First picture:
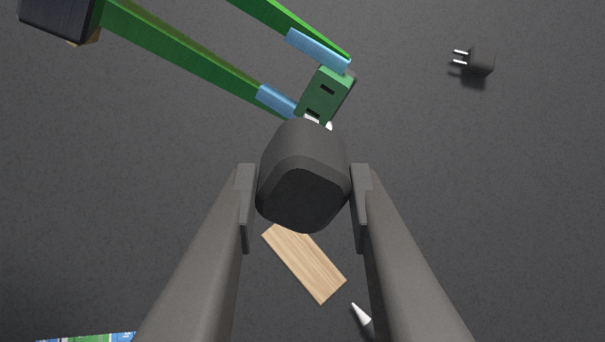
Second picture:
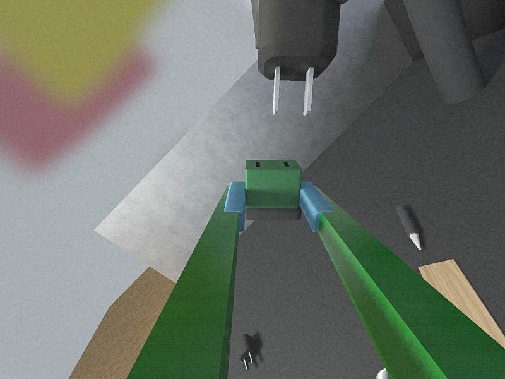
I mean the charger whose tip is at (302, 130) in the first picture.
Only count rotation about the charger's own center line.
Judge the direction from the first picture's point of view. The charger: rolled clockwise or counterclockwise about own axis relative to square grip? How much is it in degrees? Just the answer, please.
30° clockwise

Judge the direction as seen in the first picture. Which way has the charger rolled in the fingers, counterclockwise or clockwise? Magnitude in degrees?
30° clockwise

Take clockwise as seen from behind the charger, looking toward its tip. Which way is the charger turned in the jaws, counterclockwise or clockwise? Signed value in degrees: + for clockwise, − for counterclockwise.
30
